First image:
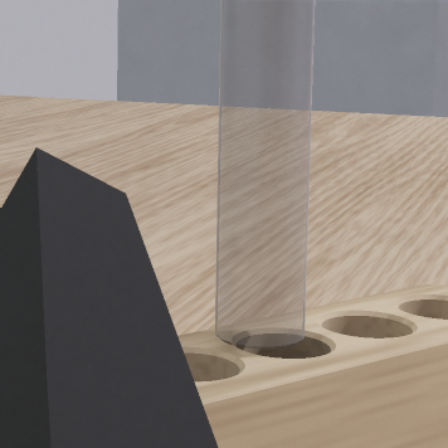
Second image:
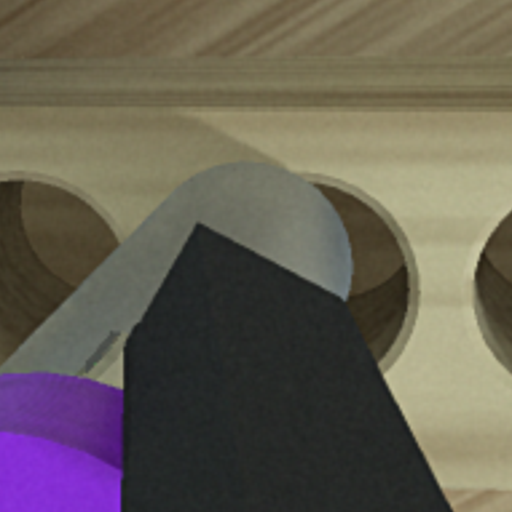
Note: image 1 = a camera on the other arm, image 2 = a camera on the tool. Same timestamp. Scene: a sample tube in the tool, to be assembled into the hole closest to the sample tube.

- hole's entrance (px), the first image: [283, 342]
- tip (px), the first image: [259, 337]
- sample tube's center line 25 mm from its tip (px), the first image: [261, 235]
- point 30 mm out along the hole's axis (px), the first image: [287, 219]
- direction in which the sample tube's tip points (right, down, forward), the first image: [0.00, 0.98, 0.17]
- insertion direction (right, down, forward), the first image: [0.00, 0.98, 0.18]
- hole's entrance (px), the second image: [298, 291]
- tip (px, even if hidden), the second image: [248, 263]
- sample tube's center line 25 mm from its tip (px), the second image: [214, 318]
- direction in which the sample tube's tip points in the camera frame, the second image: [0.15, -0.26, 0.96]
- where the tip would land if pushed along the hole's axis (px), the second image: [249, 261]
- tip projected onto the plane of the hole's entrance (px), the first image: [259, 342]
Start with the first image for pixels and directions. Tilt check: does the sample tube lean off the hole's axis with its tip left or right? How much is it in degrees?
0°
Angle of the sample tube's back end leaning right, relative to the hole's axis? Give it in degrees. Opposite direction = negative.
0
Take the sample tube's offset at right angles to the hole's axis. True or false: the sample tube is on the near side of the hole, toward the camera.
True
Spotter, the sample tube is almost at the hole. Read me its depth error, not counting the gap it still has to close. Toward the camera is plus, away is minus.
+1.2 mm
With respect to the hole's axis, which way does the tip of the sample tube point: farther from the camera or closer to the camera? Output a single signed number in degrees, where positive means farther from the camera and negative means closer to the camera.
0
